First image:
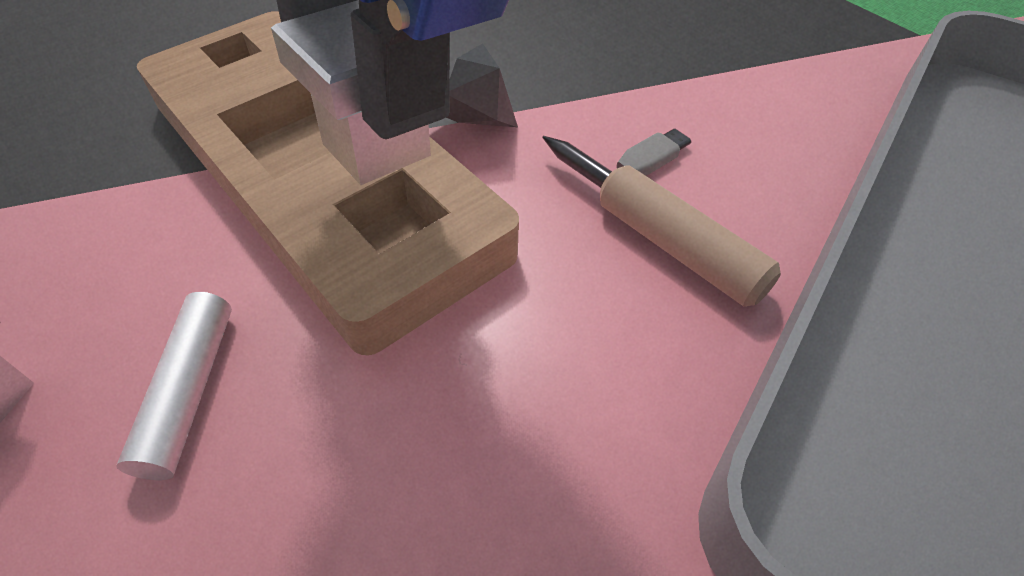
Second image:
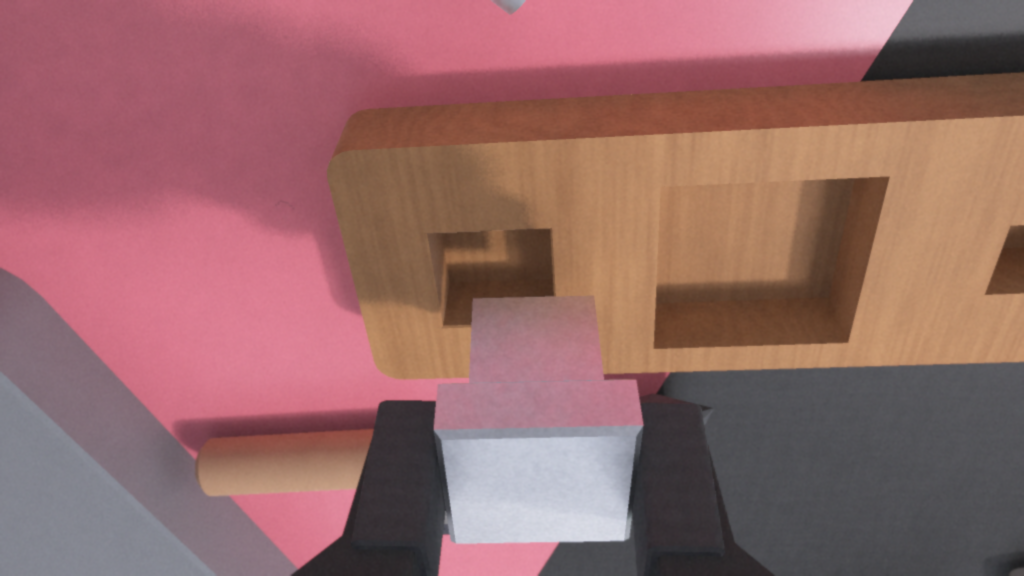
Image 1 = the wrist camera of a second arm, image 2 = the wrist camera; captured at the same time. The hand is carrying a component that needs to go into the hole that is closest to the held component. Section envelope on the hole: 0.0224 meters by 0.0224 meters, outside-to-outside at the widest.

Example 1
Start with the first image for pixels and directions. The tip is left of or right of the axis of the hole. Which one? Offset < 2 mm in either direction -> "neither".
neither

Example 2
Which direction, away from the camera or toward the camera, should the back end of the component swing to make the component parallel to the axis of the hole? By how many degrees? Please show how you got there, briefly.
Tip at x=376, y=149
10 mm back along its center line: x=371, y=116
If it were straight, that would be at x=370, y=118
The difference has a component of 1.4 px away from the camera
At about 2.52 px/mm, that's 1.4 / 2.52 = 0.6 mm
Its back end leans asin(0.6 / 10) = 3° that way, so its tip points toward the camera
Answer: toward, 3°

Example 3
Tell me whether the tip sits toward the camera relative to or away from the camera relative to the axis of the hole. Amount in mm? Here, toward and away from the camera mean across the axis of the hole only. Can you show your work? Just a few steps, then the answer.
The first image: tip at x=376, y=149, hole at x=391, y=208
The second image: tip at x=534, y=339, hole at x=493, y=280
Let g be the gap along the axis, d the offset away from the first image's camera, and s the offset to the right in the first image
s ≈ -0.8 mm
In the first image it looks 15.5 mm out along the axis: 0.71 g + 0.7 d = 15.5
In the second image it looks 8.0 mm across the axis (right is positive): 0.96 d - 0.29 s = 8.0
Solving: g = 13.9 mm, d = 8.1 mm
Answer: away, 8.1 mm

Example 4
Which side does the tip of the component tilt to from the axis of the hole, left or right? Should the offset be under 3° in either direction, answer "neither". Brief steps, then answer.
Tip at x=376, y=149
10 mm back along its center line: x=371, y=116
If it were straight, that would be at x=370, y=118
The difference has a component of 1.4 px right
At about 4.08 px/mm, that's 1.4 / 4.08 = 0.3 mm
Its back end leans asin(0.3 / 10) = 2° that way, so its tip points left
Answer: neither

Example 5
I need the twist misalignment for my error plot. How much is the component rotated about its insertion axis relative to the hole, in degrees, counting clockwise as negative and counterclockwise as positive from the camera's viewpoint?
-3°

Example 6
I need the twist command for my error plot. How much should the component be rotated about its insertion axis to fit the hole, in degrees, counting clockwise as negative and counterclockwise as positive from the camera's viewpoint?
3°

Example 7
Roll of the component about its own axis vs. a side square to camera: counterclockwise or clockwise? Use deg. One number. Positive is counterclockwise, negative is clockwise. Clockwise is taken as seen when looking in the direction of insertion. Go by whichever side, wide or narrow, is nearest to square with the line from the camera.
24
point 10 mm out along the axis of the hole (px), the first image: x=385, y=181
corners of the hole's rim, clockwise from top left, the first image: x=334, y=204, x=402, y=168, x=449, y=212, x=379, y=252
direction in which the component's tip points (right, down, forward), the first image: [-0.02, 0.65, 0.76]
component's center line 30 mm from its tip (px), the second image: x=538, y=483
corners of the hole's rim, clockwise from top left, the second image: x=426, y=234, x=550, y=229, x=555, y=323, x=442, y=327
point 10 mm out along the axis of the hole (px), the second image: x=490, y=315
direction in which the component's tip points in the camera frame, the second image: [0.00, -0.67, 0.74]
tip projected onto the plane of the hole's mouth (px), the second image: x=535, y=290
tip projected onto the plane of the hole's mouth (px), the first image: x=384, y=188

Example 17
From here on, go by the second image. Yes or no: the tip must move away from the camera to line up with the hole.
no

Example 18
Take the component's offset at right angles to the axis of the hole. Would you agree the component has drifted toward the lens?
No
